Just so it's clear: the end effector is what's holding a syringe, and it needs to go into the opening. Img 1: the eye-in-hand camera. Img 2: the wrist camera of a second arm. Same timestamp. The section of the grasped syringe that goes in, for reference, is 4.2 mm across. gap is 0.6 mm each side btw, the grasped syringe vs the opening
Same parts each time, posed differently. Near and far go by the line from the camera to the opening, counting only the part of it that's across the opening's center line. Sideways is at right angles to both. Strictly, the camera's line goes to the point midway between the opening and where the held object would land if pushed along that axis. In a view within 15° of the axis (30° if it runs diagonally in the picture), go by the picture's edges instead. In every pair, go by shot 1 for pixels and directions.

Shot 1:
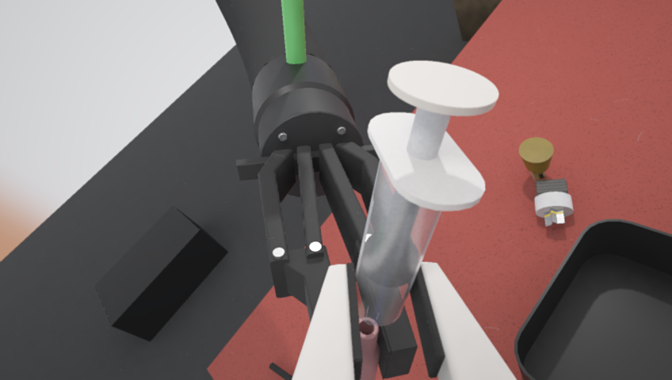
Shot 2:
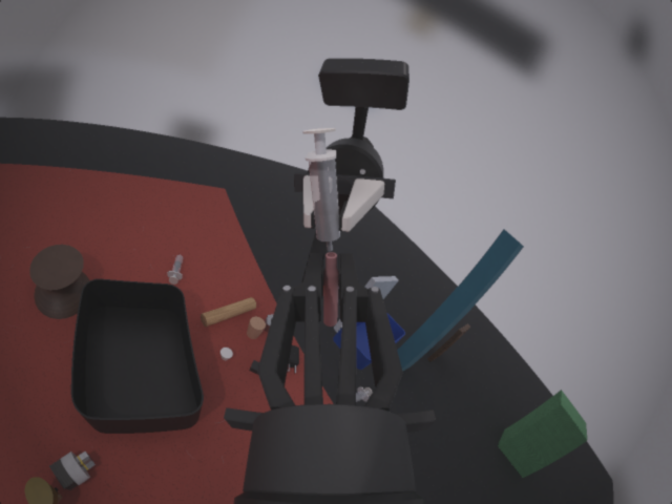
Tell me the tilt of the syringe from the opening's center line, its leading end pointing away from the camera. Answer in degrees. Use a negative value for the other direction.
0
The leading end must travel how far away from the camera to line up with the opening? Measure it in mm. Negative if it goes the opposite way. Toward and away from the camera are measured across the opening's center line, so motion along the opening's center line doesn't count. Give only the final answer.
-0.5
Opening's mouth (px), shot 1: [366, 327]
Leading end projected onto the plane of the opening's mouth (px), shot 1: [369, 326]
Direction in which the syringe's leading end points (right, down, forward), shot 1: [-0.09, 0.76, 0.65]

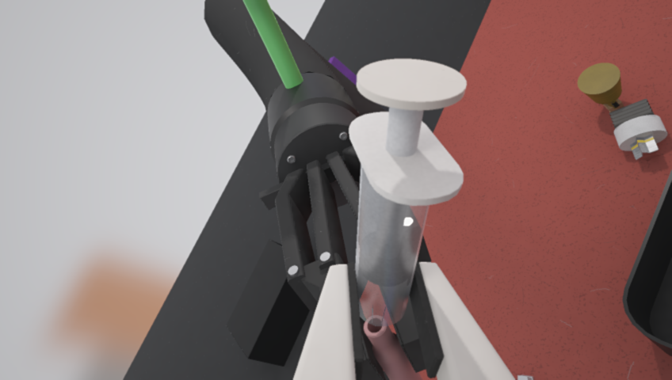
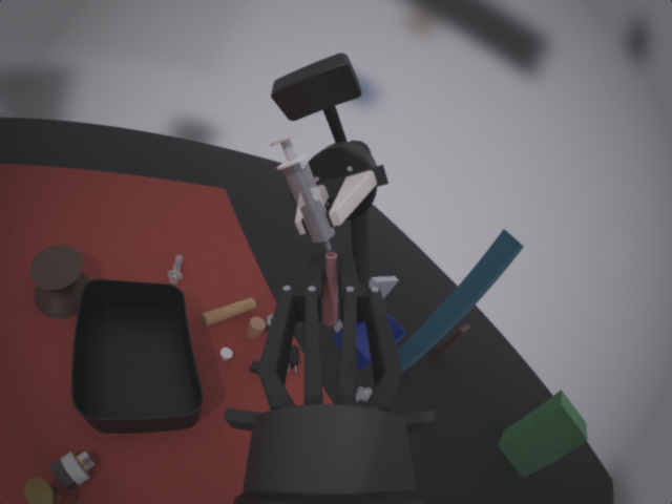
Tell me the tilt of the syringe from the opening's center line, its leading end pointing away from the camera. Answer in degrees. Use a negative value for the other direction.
9
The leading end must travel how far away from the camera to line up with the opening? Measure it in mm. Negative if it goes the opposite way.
1.4
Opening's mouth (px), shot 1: [374, 325]
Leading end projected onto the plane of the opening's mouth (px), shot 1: [380, 326]
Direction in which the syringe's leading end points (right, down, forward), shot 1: [0.00, 0.77, 0.64]
